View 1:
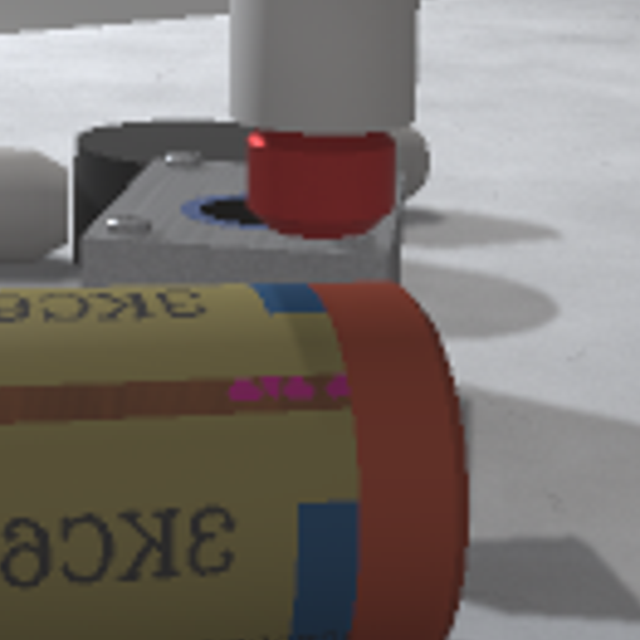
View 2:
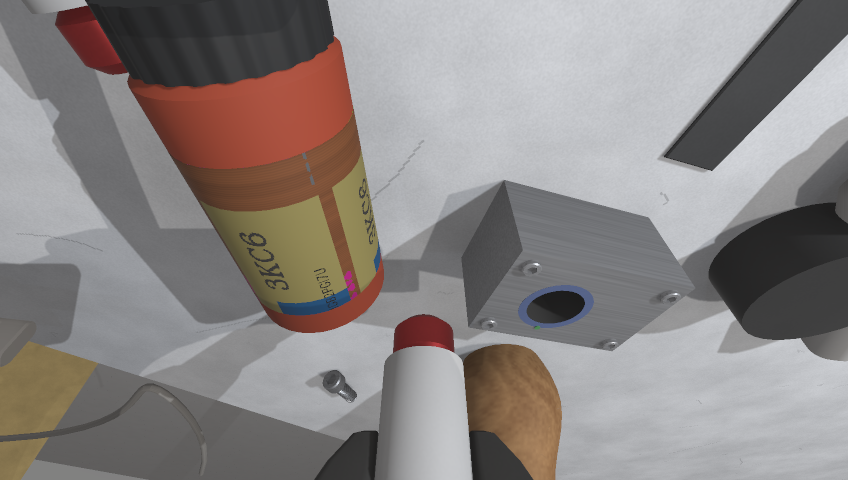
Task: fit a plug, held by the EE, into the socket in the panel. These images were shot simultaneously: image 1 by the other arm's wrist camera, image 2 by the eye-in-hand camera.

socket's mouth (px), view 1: (264, 211)
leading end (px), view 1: (320, 227)
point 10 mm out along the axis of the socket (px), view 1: (266, 145)
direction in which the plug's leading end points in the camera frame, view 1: [-0.04, 0.98, 0.22]
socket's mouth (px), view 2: (555, 307)
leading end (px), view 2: (423, 326)
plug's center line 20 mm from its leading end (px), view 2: (423, 386)
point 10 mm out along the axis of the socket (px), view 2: (563, 334)
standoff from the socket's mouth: 8 mm
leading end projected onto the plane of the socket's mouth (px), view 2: (423, 305)
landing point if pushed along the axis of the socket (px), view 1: (317, 287)

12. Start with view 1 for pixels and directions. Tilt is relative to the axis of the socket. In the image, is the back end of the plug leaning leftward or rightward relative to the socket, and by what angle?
Leftward, 1.6°

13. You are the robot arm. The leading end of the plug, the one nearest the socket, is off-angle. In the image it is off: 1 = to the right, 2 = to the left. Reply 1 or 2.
1

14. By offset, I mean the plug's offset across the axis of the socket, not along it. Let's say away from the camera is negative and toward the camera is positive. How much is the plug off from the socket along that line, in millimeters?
+44 mm

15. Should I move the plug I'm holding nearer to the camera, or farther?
I should move it farther.

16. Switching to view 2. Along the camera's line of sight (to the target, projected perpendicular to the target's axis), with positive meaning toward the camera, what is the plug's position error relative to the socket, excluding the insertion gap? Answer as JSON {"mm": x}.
{"mm": 11}

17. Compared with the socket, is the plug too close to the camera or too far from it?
Too close
